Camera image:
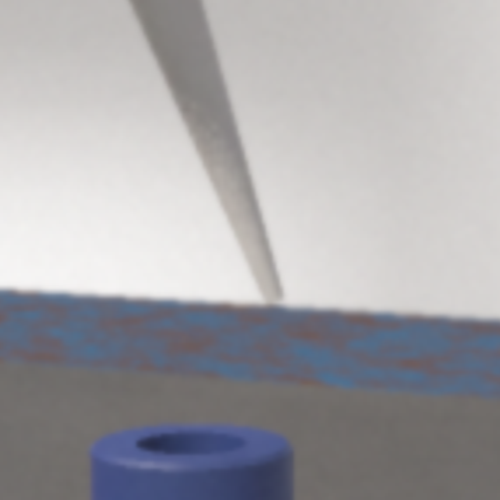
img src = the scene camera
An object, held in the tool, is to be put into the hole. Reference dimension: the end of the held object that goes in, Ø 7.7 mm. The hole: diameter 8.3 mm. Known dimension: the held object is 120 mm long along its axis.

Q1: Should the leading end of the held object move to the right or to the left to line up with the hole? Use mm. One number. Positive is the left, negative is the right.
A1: 6.4
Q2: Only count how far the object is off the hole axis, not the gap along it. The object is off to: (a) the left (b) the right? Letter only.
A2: b
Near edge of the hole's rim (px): (190, 454)
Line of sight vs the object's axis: 81 degrees
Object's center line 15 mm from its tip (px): (207, 112)
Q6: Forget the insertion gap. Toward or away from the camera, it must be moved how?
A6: Toward the camera
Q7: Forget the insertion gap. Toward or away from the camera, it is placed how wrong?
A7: Too far away from the camera
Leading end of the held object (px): (275, 301)
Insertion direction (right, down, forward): [0.03, 0.98, 0.22]
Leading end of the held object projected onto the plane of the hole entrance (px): (276, 435)
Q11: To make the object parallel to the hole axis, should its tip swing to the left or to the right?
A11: Left
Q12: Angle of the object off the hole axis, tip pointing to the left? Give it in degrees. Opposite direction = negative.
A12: -19
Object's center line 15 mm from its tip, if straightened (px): (273, 100)
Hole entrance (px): (191, 443)
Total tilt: 19 degrees
